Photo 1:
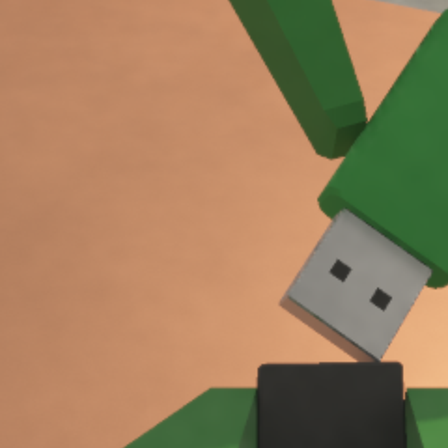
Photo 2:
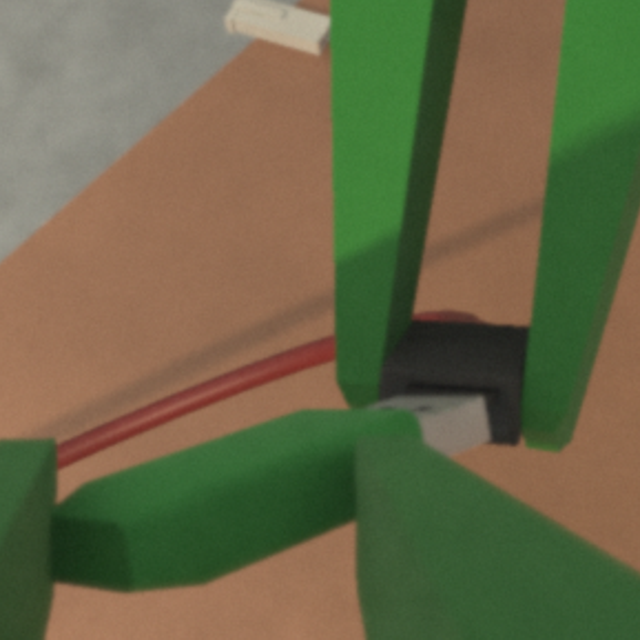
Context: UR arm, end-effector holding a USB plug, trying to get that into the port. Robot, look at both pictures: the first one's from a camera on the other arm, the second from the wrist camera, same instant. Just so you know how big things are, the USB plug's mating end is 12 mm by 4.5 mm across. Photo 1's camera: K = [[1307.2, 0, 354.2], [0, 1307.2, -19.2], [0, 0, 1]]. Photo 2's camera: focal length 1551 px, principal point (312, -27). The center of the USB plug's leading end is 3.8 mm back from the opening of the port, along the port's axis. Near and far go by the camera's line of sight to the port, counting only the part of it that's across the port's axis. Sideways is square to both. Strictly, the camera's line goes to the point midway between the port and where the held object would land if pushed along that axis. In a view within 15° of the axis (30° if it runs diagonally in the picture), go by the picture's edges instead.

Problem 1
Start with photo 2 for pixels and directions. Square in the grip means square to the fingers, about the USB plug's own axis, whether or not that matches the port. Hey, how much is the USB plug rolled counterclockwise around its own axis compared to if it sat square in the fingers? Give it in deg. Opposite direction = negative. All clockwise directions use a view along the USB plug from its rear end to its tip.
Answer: 15
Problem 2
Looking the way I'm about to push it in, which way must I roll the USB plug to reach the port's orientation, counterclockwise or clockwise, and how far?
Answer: Clockwise, 13°.
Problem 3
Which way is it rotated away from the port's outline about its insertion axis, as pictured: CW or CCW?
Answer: CCW
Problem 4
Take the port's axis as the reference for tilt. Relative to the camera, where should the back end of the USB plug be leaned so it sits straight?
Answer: Toward the camera
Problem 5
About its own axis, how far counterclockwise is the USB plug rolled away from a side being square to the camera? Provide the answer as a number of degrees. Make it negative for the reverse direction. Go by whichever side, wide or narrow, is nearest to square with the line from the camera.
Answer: -15
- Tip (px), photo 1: (327, 333)
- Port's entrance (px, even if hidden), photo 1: (328, 370)
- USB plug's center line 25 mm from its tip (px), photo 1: (439, 152)
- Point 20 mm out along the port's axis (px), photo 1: (323, 189)
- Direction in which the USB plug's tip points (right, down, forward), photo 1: [-0.51, 0.71, -0.49]
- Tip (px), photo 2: (444, 417)
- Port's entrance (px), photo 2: (448, 407)
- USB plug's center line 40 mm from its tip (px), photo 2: (138, 532)
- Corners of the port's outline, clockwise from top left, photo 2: (391, 380), (507, 388), (507, 435), (390, 426)
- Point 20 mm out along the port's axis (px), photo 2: (421, 469)
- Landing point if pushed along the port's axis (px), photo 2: (448, 407)
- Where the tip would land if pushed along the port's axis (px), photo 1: (328, 369)
